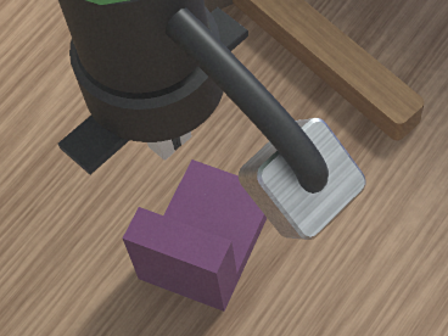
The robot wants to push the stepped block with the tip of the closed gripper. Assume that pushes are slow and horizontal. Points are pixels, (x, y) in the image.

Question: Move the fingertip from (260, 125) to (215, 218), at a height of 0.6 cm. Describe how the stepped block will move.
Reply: It slides along with almost no turn.
